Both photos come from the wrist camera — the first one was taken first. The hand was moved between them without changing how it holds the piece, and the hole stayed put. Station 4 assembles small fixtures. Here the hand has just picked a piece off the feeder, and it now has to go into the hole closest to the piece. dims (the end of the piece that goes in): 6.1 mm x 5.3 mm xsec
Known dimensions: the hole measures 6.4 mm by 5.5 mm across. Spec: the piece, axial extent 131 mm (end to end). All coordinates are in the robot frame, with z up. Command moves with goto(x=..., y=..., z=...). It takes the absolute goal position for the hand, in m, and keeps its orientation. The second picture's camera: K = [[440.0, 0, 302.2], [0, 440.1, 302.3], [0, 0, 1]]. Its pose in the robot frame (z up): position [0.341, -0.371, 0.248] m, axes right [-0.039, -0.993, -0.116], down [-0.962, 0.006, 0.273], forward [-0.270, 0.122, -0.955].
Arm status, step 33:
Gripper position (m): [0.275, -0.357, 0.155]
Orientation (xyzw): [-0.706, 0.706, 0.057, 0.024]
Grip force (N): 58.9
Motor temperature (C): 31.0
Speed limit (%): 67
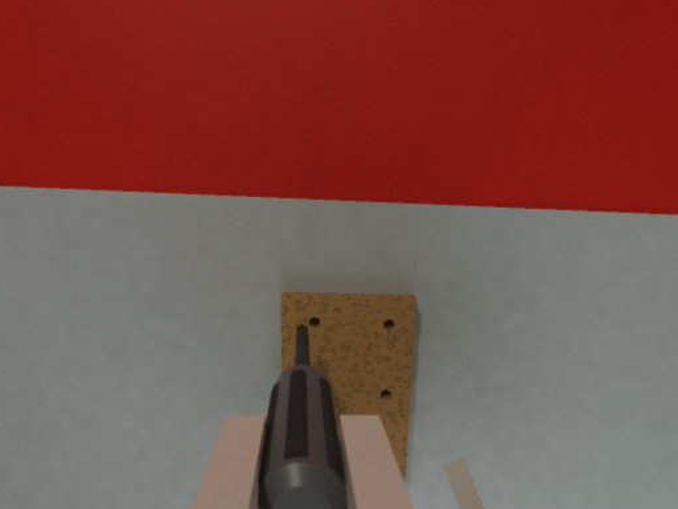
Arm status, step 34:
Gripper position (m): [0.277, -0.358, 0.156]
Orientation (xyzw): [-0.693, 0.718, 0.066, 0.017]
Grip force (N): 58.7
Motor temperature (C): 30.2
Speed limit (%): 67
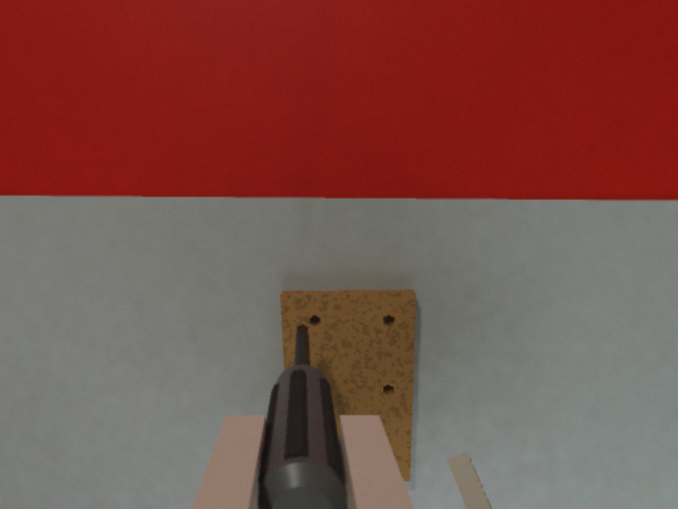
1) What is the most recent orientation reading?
[-0.693, 0.718, 0.066, 0.017]

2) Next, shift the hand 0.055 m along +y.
goto(x=0.277, y=-0.303, z=0.156)
